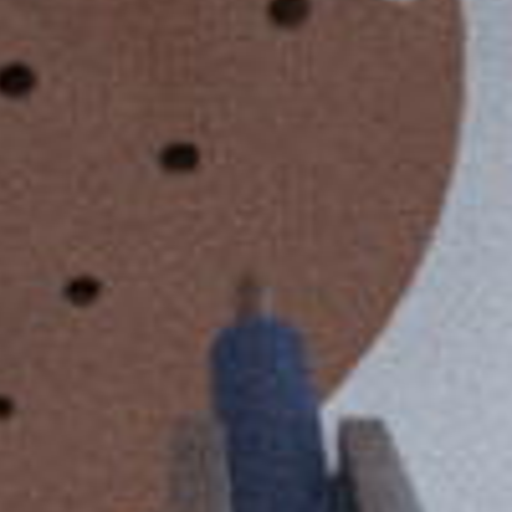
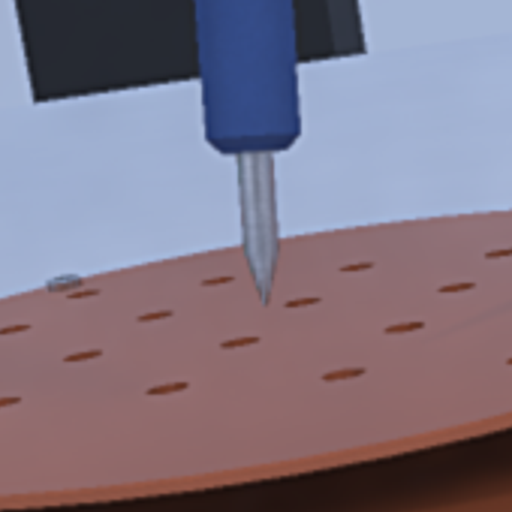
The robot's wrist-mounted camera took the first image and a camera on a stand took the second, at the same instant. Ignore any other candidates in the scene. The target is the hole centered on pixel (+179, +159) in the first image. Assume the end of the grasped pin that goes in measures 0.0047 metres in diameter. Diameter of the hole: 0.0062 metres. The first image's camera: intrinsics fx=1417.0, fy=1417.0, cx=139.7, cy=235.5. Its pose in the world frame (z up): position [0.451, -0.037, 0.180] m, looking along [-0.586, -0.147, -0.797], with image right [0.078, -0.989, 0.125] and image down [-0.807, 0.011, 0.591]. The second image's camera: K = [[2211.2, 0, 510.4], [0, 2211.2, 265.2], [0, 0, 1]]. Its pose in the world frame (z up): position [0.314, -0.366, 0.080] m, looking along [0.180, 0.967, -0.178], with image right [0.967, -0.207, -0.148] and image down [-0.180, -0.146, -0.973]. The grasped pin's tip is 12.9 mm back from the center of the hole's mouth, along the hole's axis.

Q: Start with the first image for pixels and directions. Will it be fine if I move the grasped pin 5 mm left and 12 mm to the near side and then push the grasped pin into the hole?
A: No. Tilt the grasped pin's tail end 5° right and 8° to the far side, pivoting on its tip. Then make that move, and slide it straight in.
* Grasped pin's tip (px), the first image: (246, 267)
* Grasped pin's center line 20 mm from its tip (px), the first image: (257, 349)
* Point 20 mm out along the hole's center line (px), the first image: (202, 244)
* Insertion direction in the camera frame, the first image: [-0.12, -0.59, 0.80]
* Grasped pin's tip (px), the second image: (265, 305)
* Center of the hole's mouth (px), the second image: (343, 374)
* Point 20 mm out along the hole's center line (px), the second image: (319, 230)
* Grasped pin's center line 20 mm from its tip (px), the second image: (254, 152)
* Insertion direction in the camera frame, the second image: [0.15, 0.97, 0.18]
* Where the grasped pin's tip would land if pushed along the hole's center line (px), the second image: (282, 400)
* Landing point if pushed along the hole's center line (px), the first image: (229, 213)
